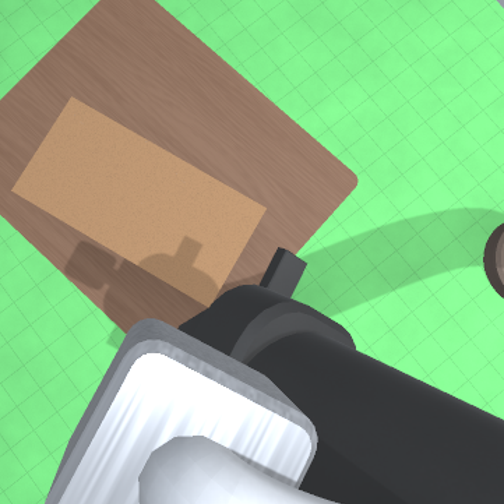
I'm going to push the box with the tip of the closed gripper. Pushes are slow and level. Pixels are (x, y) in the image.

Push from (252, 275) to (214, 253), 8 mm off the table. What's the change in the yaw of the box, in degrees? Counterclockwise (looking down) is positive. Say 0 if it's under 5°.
0
